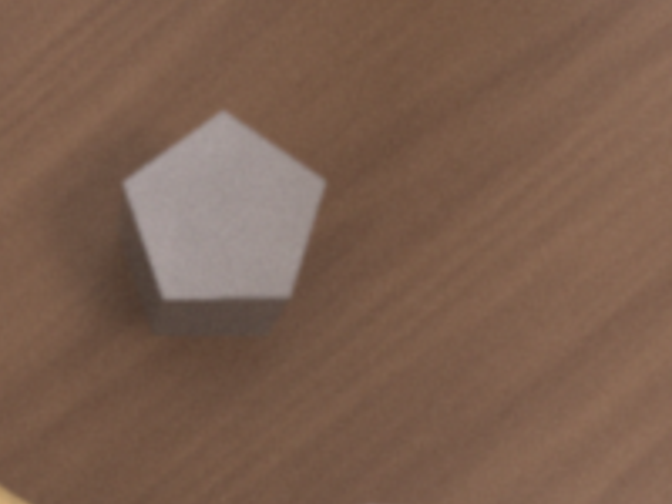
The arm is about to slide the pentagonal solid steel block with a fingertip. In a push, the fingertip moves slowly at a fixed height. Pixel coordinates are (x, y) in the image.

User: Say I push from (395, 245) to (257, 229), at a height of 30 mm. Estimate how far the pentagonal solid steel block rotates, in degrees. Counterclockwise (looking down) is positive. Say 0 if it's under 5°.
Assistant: 0

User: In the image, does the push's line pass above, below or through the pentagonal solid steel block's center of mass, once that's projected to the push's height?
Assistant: Through it

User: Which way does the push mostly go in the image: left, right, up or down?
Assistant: left
